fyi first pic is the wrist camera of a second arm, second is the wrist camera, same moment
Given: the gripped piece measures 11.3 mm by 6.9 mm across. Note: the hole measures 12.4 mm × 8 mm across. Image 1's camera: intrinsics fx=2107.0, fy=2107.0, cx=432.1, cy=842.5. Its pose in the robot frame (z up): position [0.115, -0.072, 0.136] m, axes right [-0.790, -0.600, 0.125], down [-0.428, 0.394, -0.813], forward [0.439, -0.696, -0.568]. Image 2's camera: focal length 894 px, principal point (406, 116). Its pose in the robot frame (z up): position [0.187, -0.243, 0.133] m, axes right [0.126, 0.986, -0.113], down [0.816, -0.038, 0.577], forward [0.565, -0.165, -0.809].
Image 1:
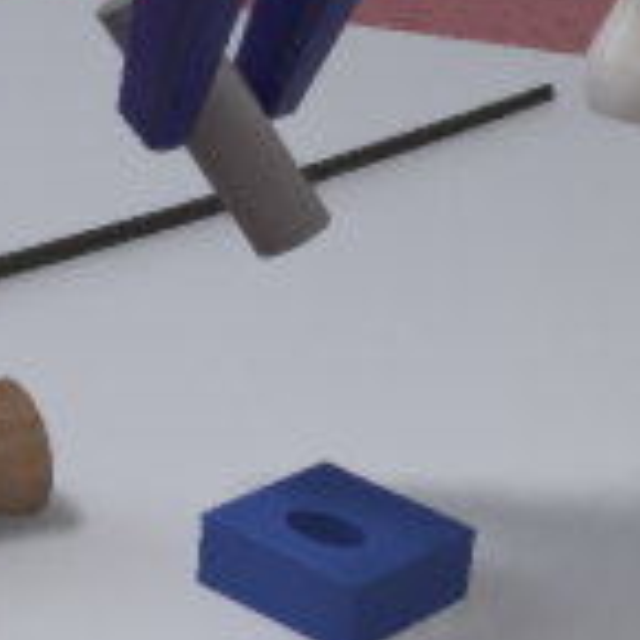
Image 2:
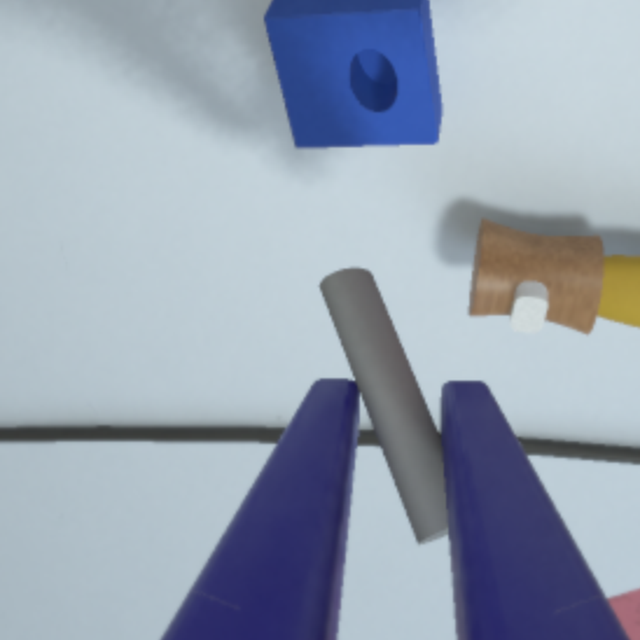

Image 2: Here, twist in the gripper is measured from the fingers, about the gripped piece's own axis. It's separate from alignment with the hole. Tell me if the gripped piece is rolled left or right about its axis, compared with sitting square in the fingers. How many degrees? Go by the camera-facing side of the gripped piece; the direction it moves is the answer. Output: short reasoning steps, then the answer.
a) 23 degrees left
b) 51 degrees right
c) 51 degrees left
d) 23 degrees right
Across its leading end, its midline runs from (326, 293) to (367, 270)
Square in the fingers, that would run from (323, 290) to (369, 272)
So it's rolled about 23° left
Answer: a
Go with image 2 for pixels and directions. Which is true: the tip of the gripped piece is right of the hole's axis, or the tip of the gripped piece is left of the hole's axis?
right
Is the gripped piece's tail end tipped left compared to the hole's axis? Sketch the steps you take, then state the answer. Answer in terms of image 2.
Leading end at (346, 281)
30 mm back along its center line: (433, 497)
If it were straight, that would be at (301, 478)
The difference has a component of 140.5 px right
At about 8.54 px/mm, that's 140.5 / 8.54 = 16.5 mm
Its tail end leans asin(16.5 / 30) = 33° that way, so its leading end points left
Answer: no
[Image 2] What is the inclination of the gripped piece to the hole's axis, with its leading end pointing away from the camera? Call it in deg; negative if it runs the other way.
-19
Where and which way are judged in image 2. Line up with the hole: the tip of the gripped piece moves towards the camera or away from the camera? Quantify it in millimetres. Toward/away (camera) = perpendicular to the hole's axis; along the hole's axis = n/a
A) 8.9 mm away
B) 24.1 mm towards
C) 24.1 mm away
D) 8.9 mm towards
D
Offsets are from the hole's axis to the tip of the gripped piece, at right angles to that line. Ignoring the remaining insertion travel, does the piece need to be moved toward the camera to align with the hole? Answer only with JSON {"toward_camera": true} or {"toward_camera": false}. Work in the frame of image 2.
{"toward_camera": true}
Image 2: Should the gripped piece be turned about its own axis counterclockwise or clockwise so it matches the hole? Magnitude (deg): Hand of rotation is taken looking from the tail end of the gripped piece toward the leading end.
clockwise, 19 degrees
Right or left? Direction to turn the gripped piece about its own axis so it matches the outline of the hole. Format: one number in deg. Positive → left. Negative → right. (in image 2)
-19
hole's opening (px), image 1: (326, 527)
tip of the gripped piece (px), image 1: (294, 237)
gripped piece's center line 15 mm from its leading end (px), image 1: (226, 133)
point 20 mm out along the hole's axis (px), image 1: (341, 384)
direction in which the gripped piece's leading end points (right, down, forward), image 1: [0.50, 0.66, 0.55]
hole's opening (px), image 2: (373, 81)
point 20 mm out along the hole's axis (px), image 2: (353, 156)
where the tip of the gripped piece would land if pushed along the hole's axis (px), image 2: (381, 128)
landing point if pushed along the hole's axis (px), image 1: (270, 501)
